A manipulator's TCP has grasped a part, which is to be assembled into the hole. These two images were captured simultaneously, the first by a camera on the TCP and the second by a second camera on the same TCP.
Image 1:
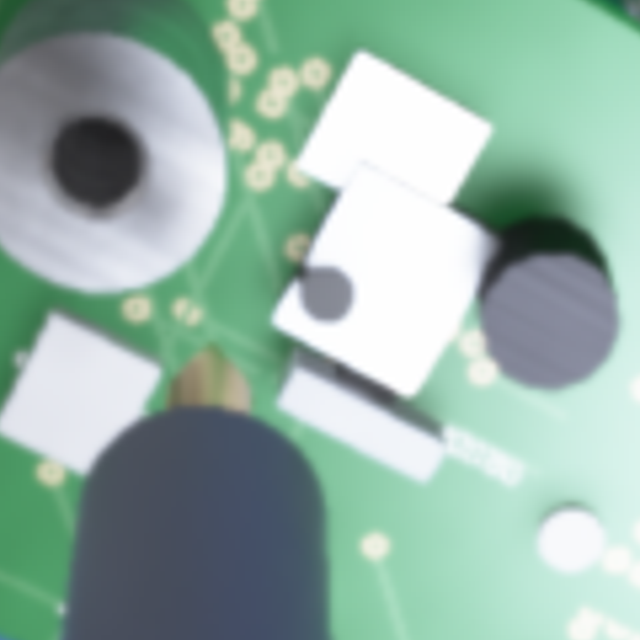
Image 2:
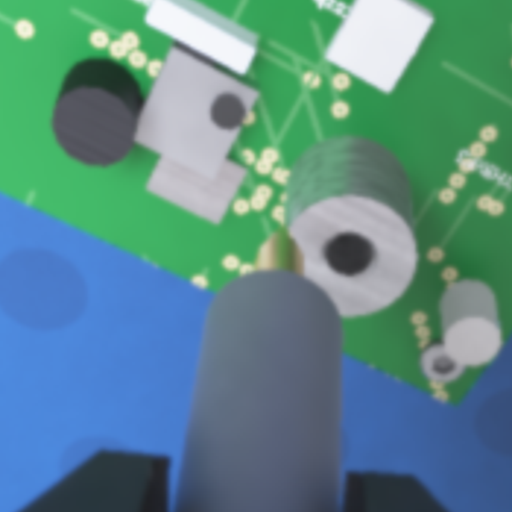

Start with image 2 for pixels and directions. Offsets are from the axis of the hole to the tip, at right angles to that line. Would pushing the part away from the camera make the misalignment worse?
No
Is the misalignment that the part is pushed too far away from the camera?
No
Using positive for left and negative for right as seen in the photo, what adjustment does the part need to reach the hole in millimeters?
-6.1 mm
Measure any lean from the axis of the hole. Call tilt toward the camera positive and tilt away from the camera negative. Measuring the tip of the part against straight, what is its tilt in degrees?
-3.1°
